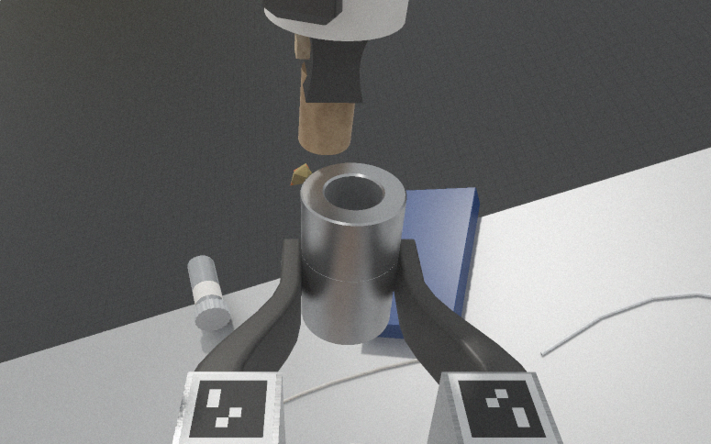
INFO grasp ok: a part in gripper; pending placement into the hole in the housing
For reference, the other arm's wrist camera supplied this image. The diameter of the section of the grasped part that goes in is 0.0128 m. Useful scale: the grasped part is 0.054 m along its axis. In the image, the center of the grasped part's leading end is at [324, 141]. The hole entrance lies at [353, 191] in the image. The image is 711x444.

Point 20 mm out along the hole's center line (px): [359, 108]
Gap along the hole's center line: 0.001 m
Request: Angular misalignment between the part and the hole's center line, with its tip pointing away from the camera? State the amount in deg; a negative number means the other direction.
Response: 0
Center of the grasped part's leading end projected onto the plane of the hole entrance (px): [324, 145]
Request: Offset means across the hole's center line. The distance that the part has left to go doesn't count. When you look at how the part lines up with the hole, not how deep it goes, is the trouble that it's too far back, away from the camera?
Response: Yes
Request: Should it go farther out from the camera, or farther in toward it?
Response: Farther in toward the camera, 19 mm.
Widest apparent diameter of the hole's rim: 59 px
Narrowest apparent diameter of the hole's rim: 34 px
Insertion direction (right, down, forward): [-0.01, 0.72, 0.69]
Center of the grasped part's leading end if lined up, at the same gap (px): [353, 187]
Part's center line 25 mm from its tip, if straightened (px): [326, 39]
